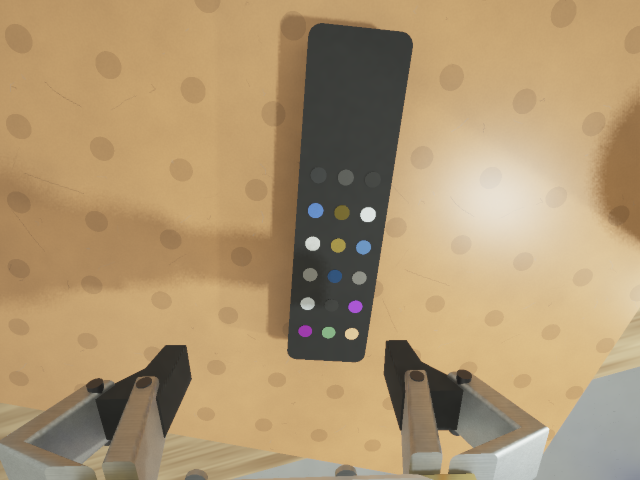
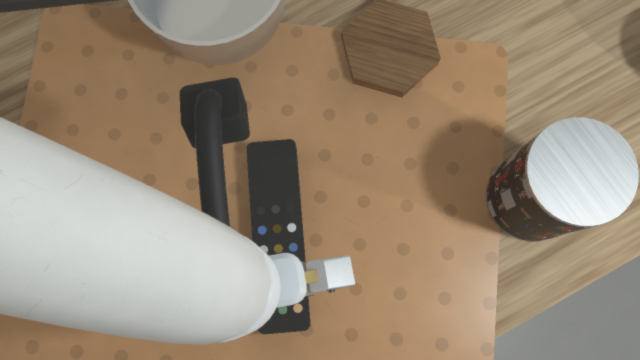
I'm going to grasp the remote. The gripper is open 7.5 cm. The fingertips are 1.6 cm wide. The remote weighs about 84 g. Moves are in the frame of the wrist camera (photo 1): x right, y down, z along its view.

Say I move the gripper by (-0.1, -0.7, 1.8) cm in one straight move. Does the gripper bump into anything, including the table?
No.

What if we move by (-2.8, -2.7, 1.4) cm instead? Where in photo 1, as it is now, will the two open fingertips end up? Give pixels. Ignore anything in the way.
(134, 286) and (312, 283)

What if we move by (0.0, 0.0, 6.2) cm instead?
(230, 324) and (364, 321)
